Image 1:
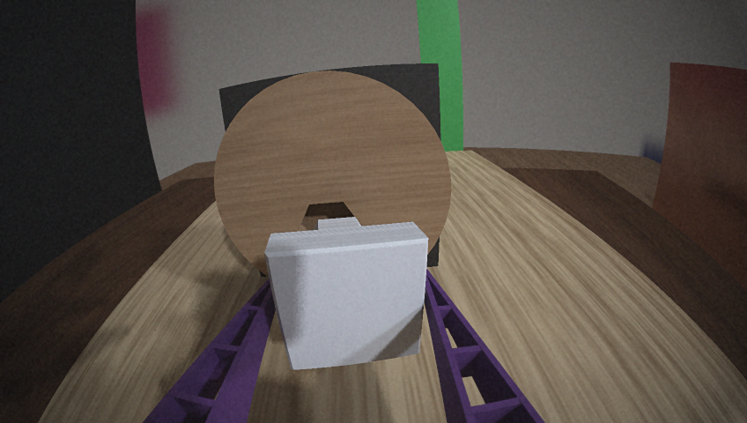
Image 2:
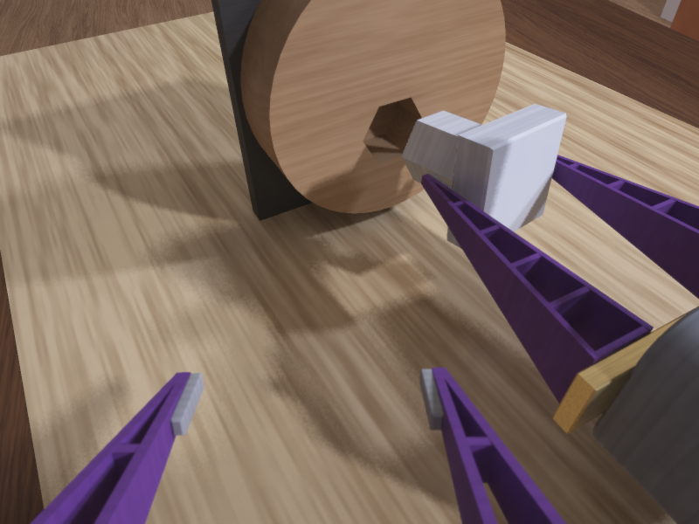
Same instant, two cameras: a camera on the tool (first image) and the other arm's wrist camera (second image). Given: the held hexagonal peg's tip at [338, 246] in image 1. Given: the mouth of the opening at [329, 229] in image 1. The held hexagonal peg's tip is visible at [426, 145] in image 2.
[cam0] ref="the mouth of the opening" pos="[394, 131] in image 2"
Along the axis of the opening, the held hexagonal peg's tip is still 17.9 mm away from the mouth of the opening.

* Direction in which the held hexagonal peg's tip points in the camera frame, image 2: [-0.63, -0.46, 0.62]
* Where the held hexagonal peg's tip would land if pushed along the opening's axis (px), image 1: [341, 228]
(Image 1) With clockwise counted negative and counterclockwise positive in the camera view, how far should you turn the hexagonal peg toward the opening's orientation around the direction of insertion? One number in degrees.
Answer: +4°
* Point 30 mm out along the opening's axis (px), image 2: [431, 161]
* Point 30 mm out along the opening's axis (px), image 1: [322, 262]
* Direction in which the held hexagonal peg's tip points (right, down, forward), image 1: [-0.19, -0.30, 0.93]
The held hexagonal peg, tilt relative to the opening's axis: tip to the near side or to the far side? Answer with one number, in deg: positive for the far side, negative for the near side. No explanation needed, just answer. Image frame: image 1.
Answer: +8
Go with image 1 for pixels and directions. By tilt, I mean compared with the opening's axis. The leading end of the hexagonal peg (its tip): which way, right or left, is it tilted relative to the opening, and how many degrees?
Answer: Left, 8°
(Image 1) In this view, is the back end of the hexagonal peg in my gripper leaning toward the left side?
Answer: No
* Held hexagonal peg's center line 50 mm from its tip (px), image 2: [518, 185]
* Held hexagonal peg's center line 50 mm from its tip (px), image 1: [352, 312]
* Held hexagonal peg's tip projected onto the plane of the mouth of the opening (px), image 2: [404, 128]
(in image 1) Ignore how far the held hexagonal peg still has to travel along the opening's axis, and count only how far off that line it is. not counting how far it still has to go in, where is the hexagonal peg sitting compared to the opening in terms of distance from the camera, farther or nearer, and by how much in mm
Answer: nearer, 1.8 mm
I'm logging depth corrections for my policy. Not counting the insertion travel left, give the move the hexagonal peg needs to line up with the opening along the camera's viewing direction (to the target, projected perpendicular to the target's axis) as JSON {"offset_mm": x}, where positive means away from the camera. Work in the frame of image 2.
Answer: {"offset_mm": -4.2}
